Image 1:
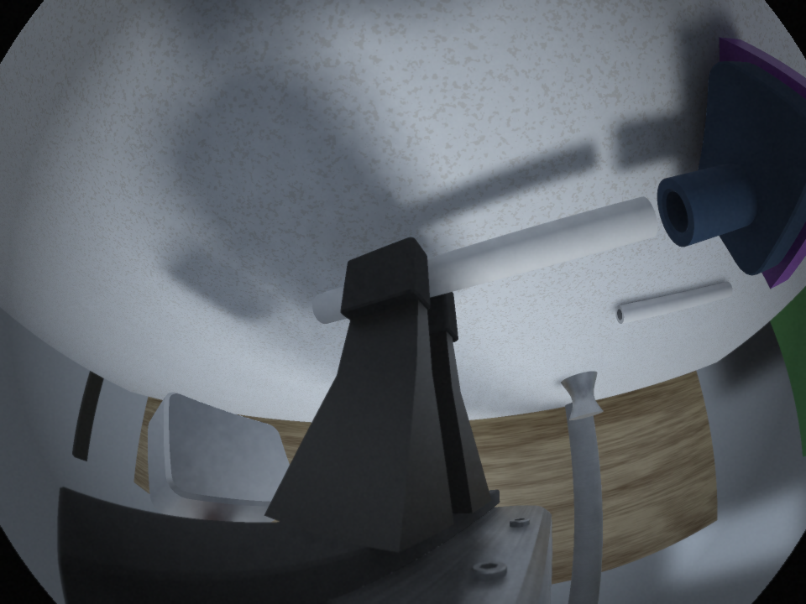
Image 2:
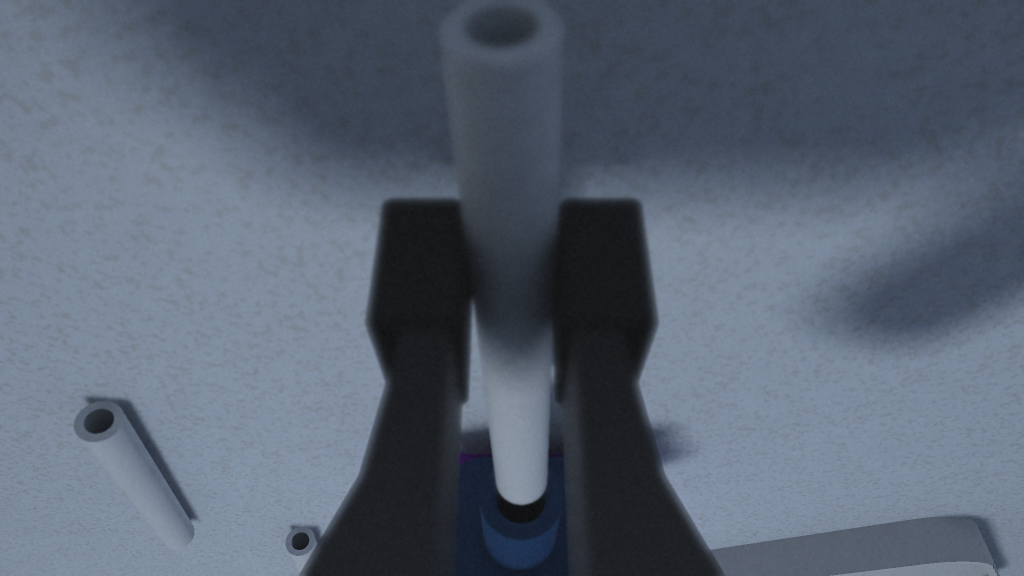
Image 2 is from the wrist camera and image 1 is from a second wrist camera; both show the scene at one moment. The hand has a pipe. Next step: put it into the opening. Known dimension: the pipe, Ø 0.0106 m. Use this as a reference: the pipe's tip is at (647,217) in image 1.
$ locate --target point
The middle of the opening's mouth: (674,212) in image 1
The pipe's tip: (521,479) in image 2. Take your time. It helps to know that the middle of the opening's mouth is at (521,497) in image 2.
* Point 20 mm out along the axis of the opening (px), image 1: (613,230)
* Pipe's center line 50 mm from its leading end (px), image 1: (470,266)
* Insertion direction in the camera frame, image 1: [0.88, -0.26, -0.40]
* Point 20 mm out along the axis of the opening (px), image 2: (522,464)
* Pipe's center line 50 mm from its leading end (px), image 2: (515,352)
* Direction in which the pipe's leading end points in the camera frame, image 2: [0.03, 0.60, 0.80]
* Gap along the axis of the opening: 0.0086 m
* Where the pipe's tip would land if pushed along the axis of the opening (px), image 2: (521,492)
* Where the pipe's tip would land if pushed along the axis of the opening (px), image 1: (672,210)
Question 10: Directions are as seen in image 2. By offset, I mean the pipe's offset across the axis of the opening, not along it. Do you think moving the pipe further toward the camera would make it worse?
No
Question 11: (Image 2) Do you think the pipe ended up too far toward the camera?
No
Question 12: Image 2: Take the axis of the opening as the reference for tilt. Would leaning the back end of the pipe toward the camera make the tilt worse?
No
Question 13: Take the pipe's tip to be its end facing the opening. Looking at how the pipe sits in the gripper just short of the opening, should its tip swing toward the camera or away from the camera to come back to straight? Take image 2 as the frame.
Its tip should swing 2° away from the camera.
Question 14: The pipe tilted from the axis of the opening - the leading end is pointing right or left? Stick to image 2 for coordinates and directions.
Right
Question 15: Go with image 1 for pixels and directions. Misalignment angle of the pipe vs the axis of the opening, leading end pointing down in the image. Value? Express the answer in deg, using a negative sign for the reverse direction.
1
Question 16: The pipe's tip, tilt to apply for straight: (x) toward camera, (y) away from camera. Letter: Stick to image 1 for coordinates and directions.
y
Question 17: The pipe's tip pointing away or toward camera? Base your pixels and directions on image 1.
toward
